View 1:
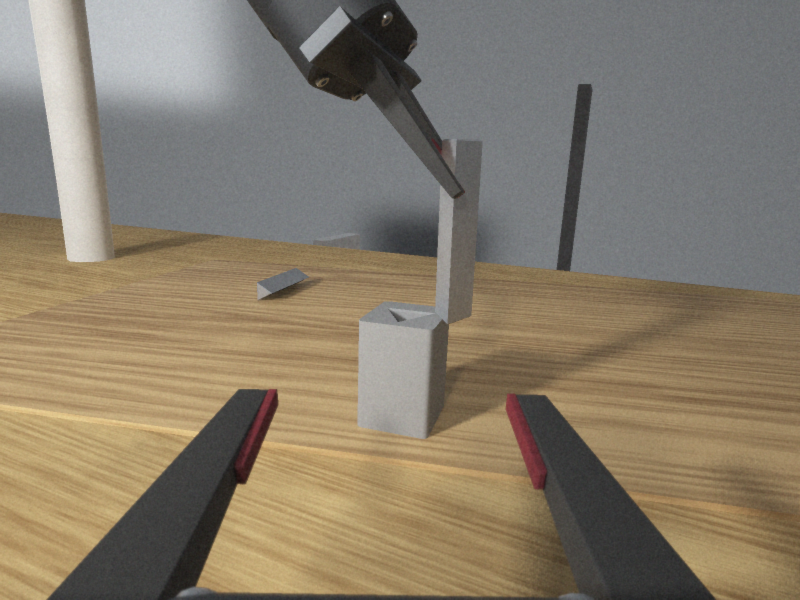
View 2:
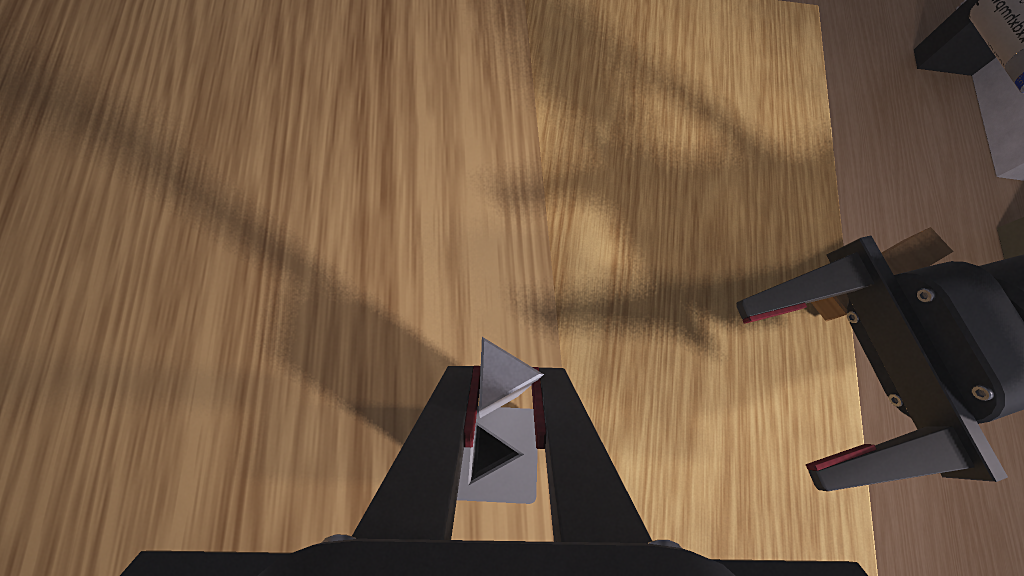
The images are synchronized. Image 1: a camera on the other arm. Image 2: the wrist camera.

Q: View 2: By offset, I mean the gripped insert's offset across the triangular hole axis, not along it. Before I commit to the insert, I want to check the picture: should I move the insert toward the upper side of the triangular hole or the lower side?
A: Move it toward the lower side in the picture.
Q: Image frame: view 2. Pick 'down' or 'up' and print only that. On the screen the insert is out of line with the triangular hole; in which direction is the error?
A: up
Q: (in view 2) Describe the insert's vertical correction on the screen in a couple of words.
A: Move it down
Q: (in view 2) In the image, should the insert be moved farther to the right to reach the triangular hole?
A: No
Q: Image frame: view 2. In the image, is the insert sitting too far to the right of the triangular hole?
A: Yes
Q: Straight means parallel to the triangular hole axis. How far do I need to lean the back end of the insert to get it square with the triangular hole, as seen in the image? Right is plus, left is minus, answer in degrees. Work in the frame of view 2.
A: -3°
